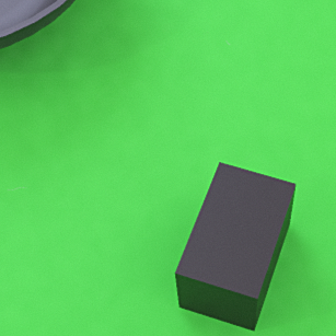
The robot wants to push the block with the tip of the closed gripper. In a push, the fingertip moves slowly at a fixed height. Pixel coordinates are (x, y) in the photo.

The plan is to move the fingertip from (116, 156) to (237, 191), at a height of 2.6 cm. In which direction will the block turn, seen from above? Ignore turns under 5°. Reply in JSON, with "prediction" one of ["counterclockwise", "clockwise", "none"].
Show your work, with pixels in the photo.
In the photo, it goes mostly right.
The center of mass is at (236, 246). Projected to the push's height, it's at (237, 234).
The push's line passes above the center of mass.
Pushing right, above the center of mass, turns it clockwise.
Answer: {"prediction": "clockwise"}
